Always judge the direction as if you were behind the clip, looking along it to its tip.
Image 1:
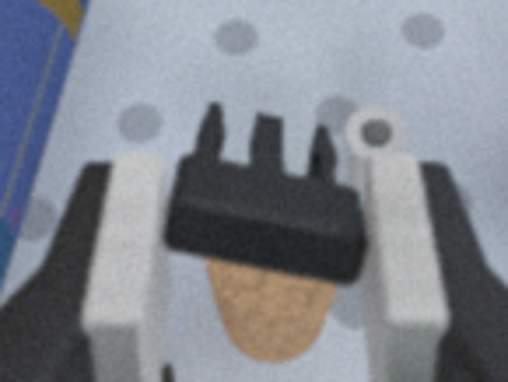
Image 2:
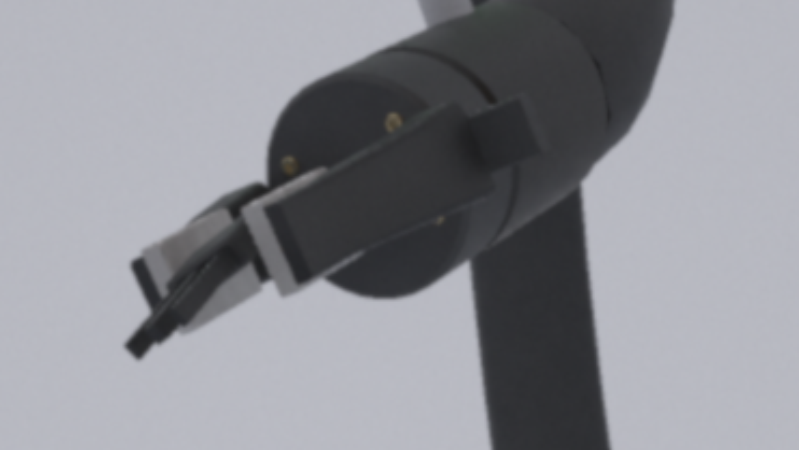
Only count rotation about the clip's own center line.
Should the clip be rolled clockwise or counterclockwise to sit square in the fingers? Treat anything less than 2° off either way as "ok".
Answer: counterclockwise
